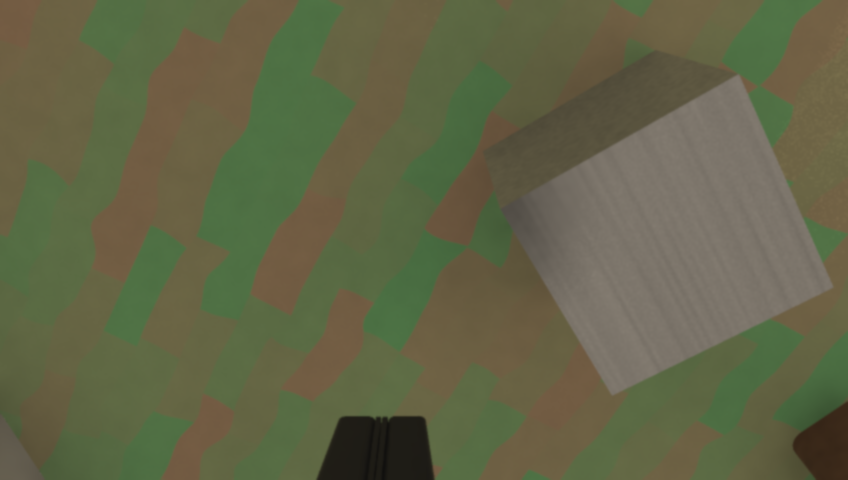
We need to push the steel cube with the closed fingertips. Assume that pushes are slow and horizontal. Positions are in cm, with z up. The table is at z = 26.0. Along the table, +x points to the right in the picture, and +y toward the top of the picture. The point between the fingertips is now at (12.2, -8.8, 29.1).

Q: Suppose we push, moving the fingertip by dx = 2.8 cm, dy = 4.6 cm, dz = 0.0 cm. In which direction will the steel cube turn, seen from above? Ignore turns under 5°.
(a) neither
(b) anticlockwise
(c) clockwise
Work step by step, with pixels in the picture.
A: The push goes from (383, 450) to (553, 211).
In the picture, it goes mostly up.
The center of mass is at (635, 210). Projected to the push's height, it's at (656, 233).
The push's line passes left of the center of mass.
Pushing up, left of the center of mass, turns it clockwise.
Answer: c
